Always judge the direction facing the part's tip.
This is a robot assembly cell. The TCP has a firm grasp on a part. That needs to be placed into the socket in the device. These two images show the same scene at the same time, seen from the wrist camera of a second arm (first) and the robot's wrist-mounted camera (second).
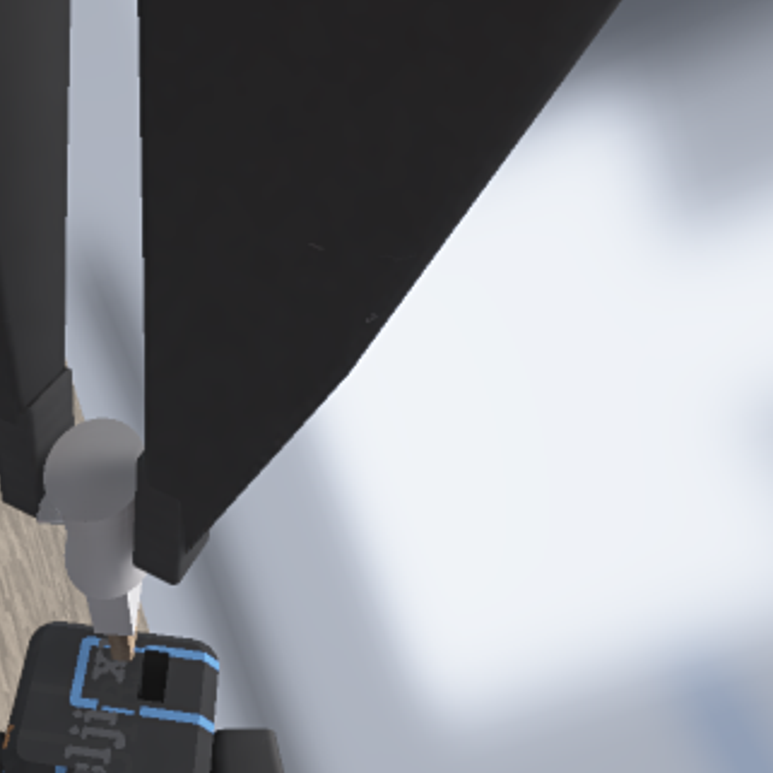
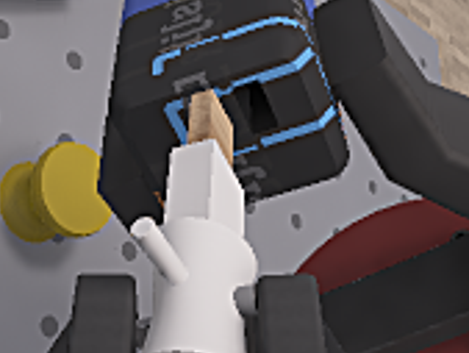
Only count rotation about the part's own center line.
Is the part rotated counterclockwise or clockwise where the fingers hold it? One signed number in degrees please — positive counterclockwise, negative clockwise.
-23
